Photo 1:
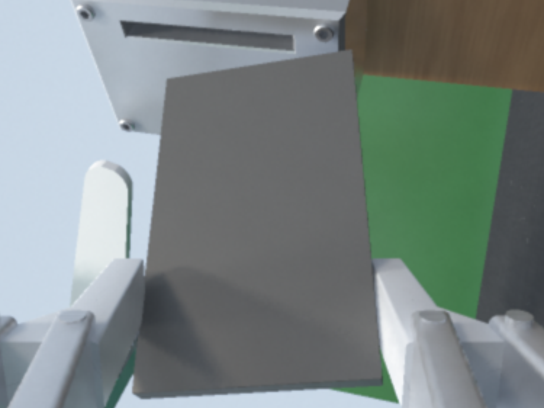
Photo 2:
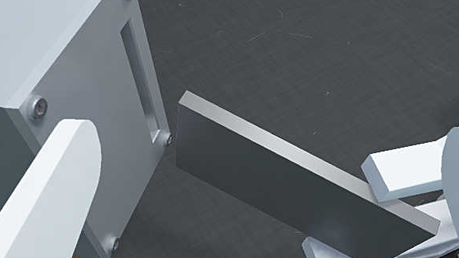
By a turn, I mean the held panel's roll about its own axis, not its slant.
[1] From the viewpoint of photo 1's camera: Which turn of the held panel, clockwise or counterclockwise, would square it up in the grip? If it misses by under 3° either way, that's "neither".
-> Clockwise

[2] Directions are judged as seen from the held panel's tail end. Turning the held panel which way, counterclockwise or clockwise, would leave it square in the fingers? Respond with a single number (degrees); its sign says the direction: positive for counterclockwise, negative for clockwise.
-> -12

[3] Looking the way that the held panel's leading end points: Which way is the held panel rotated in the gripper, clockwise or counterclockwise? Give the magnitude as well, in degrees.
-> Counterclockwise, 12°
